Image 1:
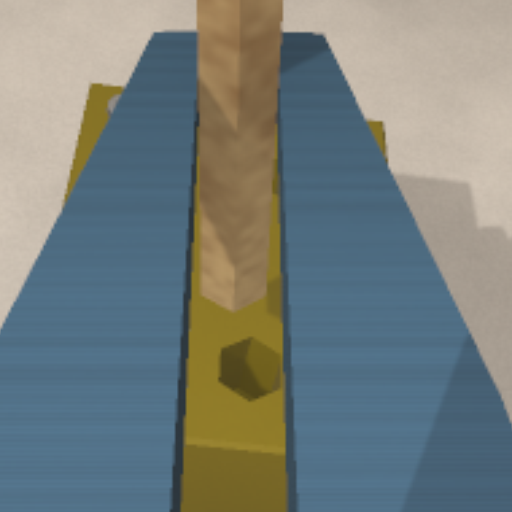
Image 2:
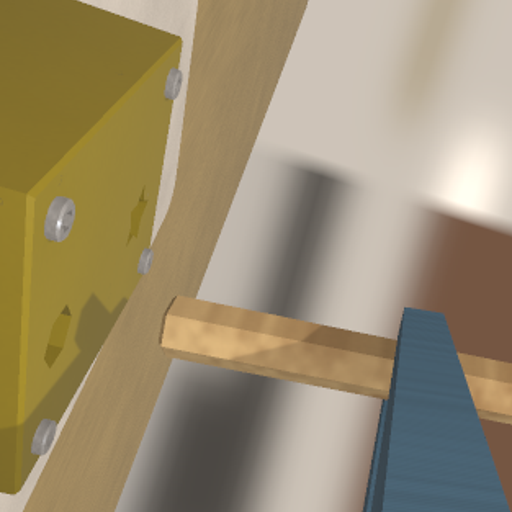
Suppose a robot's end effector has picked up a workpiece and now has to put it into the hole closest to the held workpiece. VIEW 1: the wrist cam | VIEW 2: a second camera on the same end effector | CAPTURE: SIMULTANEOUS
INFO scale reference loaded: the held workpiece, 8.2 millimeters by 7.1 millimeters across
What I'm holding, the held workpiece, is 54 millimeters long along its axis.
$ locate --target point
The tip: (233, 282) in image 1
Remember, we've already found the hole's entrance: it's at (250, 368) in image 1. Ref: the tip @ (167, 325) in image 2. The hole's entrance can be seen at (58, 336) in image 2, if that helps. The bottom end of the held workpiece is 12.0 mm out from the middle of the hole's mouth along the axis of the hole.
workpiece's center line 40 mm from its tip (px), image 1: (239, 18)
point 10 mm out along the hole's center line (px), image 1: (264, 317)
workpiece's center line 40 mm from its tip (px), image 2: (470, 385)
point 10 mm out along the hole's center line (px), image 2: (141, 357)
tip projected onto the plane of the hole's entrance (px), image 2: (69, 299)
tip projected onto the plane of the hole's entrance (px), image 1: (219, 343)
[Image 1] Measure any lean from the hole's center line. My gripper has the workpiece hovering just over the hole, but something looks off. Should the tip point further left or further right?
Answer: Further left.
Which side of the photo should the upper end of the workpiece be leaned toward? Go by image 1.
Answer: The right.
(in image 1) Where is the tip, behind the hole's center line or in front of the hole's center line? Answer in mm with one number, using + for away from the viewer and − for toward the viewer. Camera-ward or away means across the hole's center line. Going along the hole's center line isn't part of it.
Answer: 2
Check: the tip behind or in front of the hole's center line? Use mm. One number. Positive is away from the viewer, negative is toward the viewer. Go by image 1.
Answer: 2
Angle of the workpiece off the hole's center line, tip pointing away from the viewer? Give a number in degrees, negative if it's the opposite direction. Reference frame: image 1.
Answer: 5
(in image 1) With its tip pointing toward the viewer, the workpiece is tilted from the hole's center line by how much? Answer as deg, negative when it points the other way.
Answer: -5
